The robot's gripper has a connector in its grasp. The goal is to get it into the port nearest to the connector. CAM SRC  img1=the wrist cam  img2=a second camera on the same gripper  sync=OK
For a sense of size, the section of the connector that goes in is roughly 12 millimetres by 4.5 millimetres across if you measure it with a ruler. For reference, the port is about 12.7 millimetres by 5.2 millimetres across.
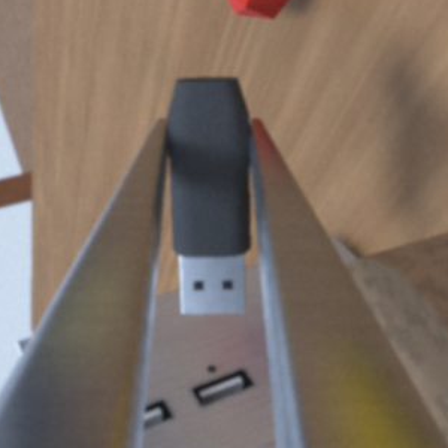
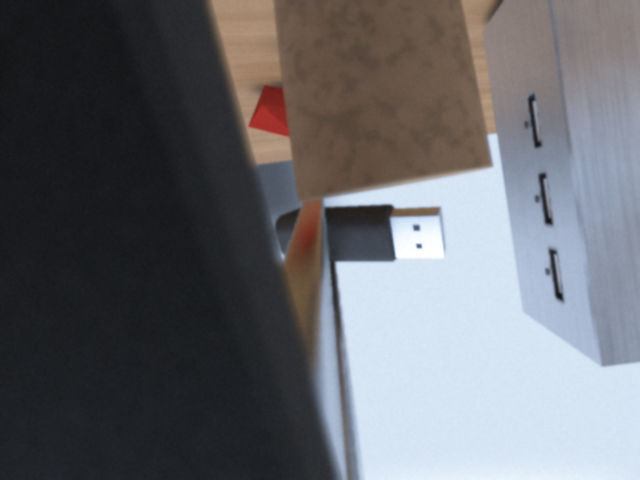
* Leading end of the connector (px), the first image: (213, 309)
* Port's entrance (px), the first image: (223, 387)
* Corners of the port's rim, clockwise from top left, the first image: (190, 388), (243, 368), (255, 385), (201, 406)
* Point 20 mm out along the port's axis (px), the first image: (223, 316)
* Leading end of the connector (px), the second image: (442, 232)
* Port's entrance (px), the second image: (545, 198)
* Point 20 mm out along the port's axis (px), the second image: (462, 212)
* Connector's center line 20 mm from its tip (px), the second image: (363, 233)
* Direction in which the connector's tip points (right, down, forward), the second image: [0.92, -0.01, -0.38]
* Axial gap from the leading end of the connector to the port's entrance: 25.8 mm
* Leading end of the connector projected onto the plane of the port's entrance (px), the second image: (552, 214)
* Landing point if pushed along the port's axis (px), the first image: (213, 403)
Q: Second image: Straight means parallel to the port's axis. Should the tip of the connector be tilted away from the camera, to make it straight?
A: Yes
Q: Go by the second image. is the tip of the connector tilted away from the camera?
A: no
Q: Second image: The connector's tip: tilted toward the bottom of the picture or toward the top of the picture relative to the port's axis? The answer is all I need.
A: Down
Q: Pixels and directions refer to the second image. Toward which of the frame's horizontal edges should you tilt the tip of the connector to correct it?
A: Toward the top edge
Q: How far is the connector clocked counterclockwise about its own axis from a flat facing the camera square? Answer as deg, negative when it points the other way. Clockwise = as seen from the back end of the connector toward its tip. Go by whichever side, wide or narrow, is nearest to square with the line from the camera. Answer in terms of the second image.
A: -31
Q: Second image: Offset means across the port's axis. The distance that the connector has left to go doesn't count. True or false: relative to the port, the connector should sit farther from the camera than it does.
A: True
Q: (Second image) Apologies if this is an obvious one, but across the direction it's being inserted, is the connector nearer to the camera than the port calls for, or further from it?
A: nearer
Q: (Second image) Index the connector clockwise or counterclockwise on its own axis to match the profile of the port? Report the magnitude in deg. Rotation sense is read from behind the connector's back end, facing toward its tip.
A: Counterclockwise, 26 degrees
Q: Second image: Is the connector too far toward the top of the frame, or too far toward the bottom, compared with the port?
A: Too far toward the bottom
